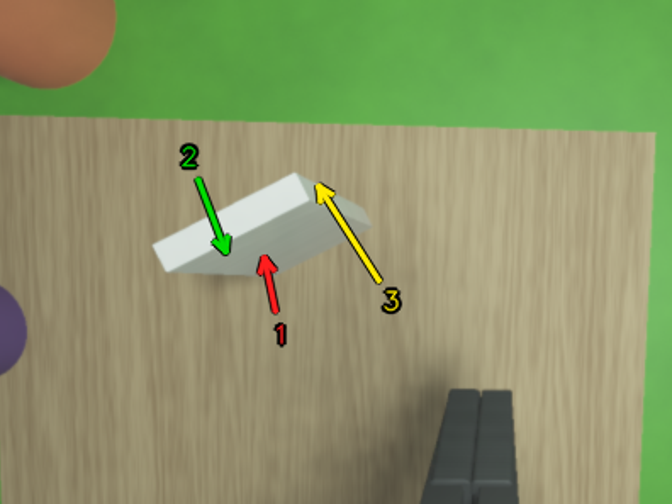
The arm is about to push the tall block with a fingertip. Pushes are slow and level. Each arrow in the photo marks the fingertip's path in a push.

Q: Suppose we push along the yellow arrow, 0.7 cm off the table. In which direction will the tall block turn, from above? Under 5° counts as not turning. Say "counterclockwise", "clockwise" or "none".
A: counterclockwise

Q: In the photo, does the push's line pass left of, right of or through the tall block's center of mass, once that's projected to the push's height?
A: Right of it

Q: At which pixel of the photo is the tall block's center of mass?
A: (282, 234)

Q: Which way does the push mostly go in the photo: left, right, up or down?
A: up

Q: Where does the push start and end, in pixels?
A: From (379, 280) to (319, 186)
